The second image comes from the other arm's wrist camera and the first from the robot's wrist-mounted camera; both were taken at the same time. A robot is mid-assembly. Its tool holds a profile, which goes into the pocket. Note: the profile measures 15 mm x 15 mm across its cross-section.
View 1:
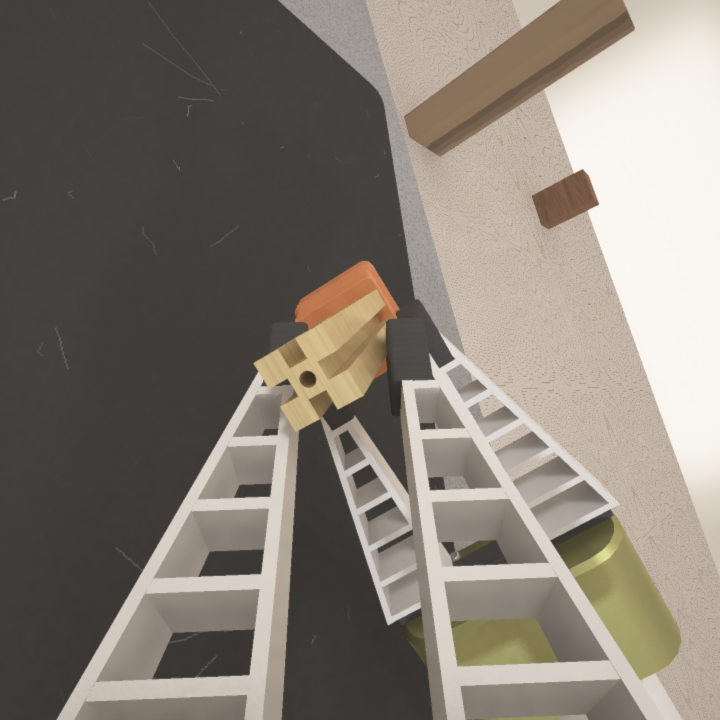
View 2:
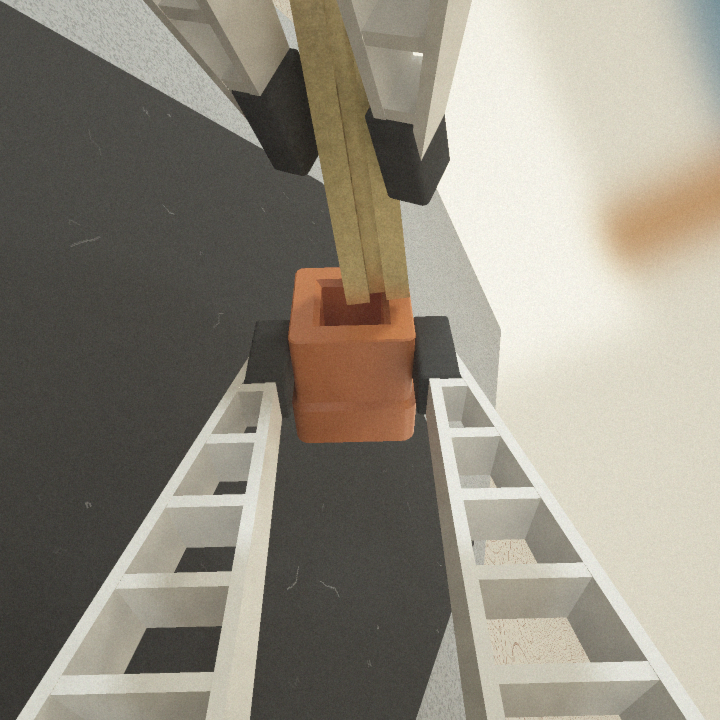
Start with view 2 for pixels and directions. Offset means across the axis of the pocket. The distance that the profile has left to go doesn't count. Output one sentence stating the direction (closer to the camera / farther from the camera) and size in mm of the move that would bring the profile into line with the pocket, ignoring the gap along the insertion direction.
Move it 2.8 mm closer to the camera.
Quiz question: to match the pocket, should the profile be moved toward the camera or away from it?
Toward it
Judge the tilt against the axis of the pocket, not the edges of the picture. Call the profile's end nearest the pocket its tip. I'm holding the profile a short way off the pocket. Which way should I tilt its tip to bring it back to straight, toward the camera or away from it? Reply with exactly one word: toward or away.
away
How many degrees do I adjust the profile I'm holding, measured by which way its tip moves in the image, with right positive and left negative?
-7°
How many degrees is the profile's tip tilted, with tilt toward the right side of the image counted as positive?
7°
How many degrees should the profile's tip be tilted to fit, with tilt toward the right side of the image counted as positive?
-7°
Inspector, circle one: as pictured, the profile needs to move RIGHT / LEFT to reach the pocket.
Left
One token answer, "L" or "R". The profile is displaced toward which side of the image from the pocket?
R
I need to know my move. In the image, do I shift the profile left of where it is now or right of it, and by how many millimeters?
Left of it, 6.6 mm
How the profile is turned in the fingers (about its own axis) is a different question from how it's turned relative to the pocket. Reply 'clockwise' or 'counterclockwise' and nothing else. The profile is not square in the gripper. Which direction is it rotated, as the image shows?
counterclockwise
